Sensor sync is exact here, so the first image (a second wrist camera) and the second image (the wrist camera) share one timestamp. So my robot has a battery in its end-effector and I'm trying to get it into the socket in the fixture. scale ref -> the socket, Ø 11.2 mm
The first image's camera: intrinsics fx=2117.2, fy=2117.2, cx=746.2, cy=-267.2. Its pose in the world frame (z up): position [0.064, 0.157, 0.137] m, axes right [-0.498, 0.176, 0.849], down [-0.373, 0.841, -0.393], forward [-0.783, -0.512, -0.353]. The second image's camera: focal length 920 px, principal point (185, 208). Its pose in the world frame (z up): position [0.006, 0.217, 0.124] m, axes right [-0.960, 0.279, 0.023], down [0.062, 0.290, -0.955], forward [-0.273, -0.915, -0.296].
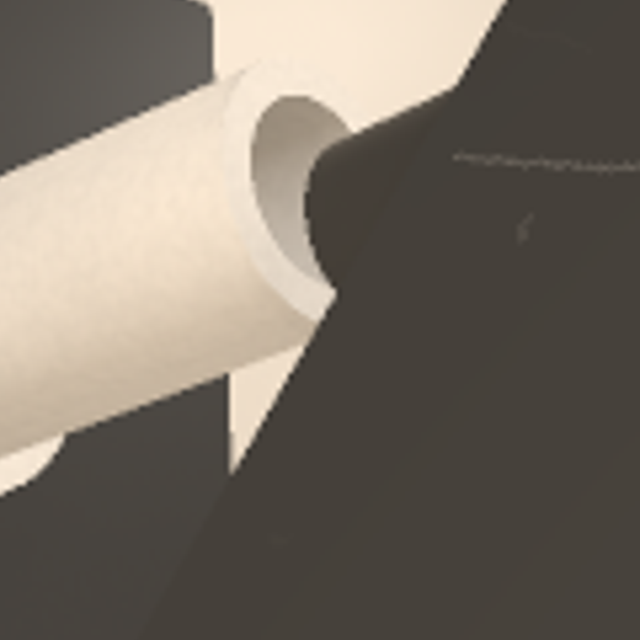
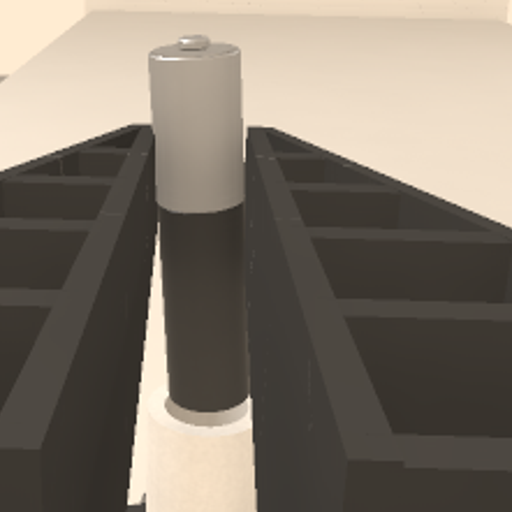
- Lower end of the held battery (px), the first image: (367, 232)
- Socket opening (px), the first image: (317, 188)
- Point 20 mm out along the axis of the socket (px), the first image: (605, 71)
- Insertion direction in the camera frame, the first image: [-0.85, 0.39, 0.35]
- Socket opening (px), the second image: (206, 404)
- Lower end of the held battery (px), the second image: (209, 393)
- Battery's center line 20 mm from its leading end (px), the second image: (203, 247)
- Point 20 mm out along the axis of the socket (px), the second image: (211, 264)
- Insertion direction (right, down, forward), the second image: [-0.02, 0.95, 0.30]
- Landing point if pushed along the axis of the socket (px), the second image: (208, 421)
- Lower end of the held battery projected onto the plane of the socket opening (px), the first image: (310, 254)
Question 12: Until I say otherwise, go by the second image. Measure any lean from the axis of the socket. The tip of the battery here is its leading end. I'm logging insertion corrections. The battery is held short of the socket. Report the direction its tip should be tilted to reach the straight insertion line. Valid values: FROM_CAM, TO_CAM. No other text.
TO_CAM
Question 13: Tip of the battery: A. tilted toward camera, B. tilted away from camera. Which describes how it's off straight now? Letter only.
B
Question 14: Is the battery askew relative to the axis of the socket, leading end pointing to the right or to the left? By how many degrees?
Right, 4°
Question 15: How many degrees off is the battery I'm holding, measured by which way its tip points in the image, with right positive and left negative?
4°
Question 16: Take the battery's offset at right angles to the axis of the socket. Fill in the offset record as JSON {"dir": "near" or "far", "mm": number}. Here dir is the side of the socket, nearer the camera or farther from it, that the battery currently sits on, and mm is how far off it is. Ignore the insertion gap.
{"dir": "near", "mm": 4}
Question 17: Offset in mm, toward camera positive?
4 mm
